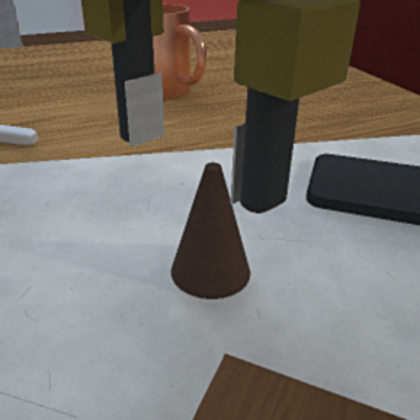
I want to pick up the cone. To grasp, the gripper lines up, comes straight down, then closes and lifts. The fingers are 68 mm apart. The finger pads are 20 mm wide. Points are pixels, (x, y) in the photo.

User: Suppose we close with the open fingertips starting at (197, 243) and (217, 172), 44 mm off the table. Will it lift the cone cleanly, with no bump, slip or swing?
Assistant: Yes.
